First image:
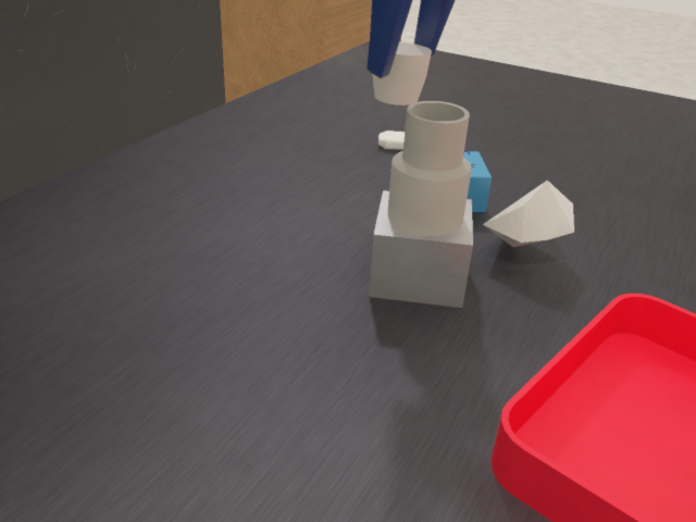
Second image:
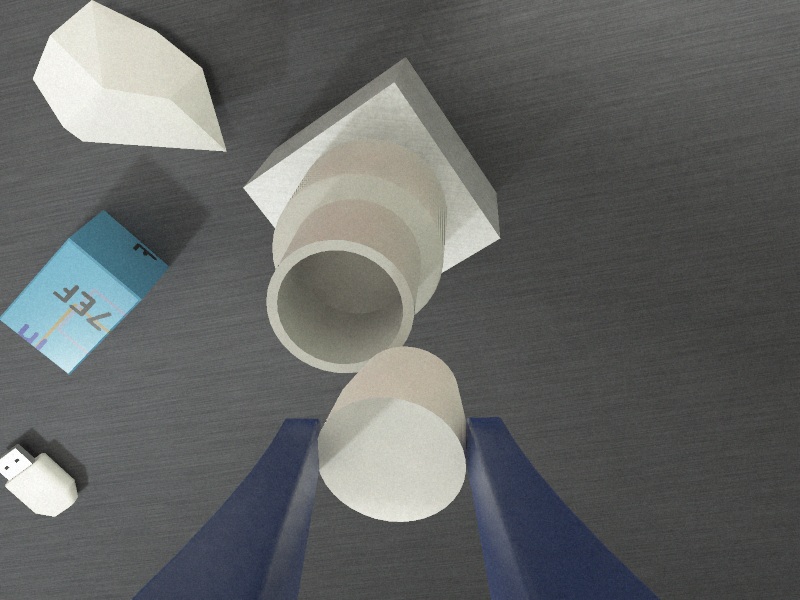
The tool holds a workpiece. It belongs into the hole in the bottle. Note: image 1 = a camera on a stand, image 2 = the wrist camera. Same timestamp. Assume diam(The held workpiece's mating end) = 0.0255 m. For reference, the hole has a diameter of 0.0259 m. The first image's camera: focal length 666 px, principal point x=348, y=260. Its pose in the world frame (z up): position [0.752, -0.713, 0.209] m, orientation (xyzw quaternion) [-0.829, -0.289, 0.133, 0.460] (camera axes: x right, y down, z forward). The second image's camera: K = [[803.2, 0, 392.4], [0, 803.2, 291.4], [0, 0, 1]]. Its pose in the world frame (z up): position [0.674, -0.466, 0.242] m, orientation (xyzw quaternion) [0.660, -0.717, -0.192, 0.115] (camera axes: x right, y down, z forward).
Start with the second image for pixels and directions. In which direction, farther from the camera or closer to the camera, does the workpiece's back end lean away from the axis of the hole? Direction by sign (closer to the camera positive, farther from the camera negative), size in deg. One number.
-1
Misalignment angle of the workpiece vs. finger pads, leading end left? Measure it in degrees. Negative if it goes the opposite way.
-9
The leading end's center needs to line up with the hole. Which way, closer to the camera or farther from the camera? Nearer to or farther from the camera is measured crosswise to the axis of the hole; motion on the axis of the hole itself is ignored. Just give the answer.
closer
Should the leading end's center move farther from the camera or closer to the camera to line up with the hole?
closer
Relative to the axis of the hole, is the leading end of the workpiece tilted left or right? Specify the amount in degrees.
4° right
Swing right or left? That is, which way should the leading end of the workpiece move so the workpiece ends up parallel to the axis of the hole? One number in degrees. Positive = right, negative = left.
-4
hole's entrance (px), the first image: x=438, y=111
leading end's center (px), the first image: x=396, y=98
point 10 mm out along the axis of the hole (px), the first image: x=440, y=91
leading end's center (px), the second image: x=408, y=390
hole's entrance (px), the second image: x=339, y=309
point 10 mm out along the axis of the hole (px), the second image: x=332, y=332
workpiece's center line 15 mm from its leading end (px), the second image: x=397, y=433
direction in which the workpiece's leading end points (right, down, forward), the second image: [0.15, -0.43, 0.89]
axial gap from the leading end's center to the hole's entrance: 5.7 mm
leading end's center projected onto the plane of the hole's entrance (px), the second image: x=410, y=376
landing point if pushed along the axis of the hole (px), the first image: x=395, y=110
